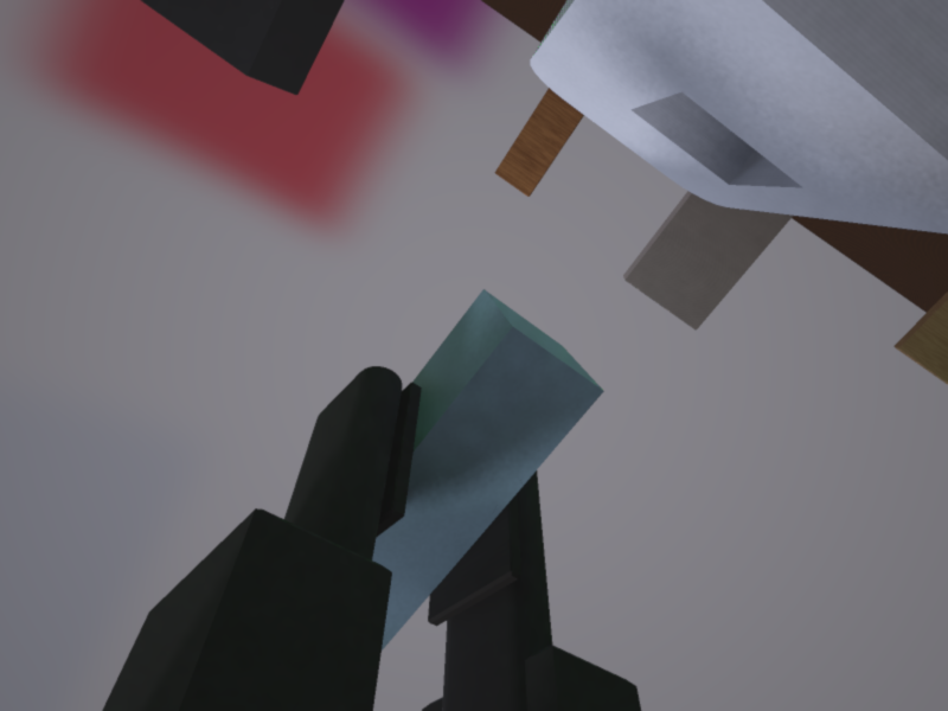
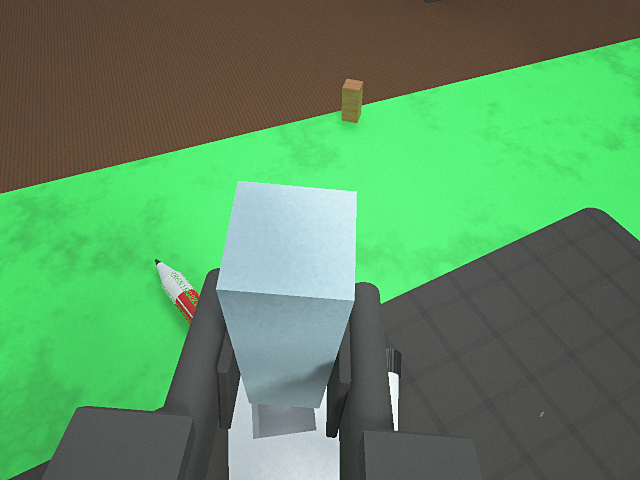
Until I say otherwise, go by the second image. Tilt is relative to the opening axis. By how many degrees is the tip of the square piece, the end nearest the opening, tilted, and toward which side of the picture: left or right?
4° to the left

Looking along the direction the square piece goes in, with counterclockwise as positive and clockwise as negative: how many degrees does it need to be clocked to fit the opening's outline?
11°

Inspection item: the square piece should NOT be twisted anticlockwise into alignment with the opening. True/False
False

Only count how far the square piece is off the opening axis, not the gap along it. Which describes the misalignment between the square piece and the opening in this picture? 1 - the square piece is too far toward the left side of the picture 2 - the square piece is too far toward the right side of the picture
2

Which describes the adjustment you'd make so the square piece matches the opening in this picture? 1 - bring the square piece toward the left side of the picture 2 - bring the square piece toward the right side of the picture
1

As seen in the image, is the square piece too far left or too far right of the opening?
Too far right
